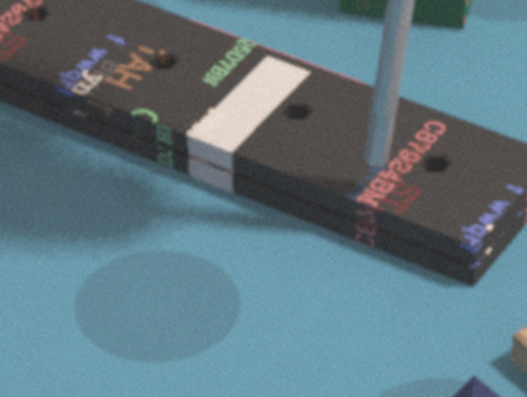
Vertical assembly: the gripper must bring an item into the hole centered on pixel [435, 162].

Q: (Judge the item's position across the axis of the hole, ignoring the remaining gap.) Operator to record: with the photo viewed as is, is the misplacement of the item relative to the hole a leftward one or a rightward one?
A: Leftward
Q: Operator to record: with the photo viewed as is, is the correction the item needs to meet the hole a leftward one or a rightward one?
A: Rightward
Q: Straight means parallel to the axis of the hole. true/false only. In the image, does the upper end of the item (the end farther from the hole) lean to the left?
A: false
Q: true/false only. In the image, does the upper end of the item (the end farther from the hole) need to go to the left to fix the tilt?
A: true
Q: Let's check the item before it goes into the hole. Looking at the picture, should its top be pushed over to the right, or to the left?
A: Left
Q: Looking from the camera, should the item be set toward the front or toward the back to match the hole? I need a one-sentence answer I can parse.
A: It should be set toward the back.
